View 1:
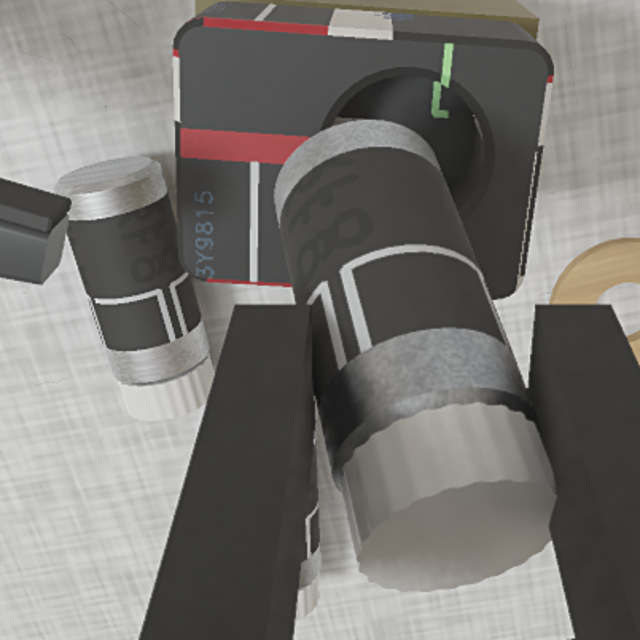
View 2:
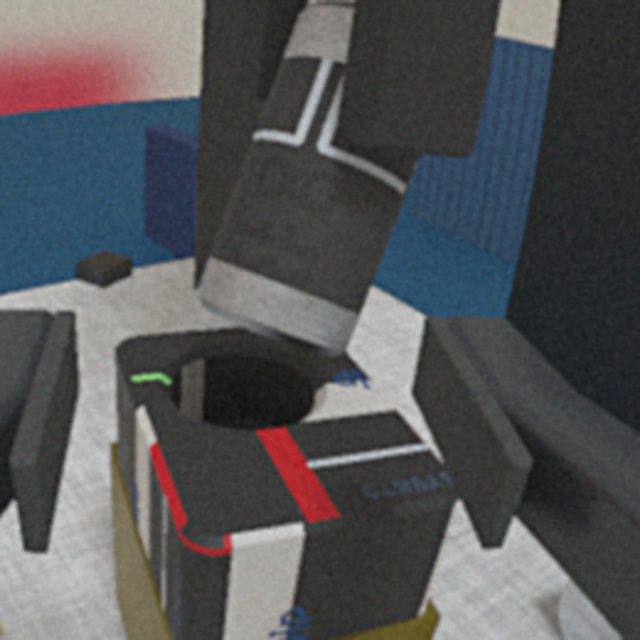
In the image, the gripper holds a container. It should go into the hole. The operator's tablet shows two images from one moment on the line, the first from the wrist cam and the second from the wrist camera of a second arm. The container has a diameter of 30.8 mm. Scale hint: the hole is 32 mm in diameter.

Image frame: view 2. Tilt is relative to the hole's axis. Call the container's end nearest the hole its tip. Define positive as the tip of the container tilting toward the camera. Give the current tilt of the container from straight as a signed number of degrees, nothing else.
22.0
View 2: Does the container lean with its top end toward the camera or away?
away
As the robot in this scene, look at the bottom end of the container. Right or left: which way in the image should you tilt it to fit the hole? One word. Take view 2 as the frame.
right
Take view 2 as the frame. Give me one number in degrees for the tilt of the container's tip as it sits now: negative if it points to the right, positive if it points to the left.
+16.2°
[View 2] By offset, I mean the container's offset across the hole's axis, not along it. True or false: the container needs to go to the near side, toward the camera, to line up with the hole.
False
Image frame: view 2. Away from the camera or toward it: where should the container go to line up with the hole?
Away from it
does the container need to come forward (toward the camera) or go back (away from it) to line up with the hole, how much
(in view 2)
back, 9 mm
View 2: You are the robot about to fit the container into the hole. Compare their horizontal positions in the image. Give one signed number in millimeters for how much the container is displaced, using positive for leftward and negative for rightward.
-4 mm
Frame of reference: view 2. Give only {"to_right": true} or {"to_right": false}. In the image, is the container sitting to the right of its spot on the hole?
{"to_right": true}
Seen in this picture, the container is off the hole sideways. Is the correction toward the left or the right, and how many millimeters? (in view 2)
Toward the left, 4 mm
